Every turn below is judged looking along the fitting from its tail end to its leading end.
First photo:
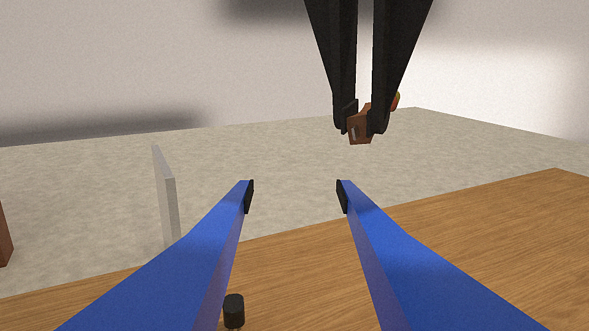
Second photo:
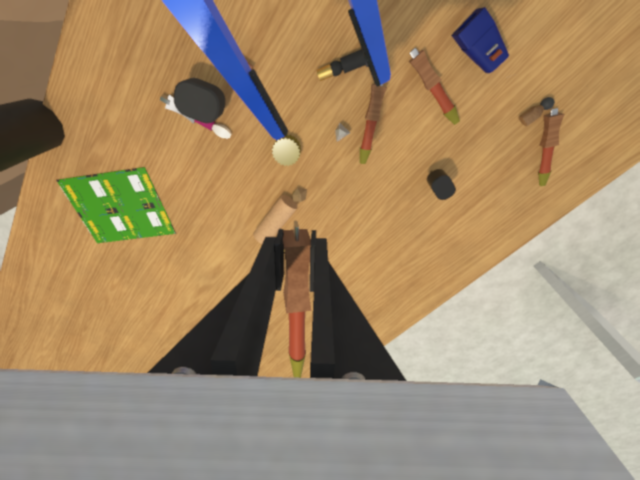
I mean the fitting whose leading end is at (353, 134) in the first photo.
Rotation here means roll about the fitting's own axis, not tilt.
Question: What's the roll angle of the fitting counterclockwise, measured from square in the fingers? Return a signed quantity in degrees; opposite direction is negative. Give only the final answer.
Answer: -11.6
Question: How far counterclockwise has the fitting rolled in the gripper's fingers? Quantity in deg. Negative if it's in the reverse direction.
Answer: -11.6
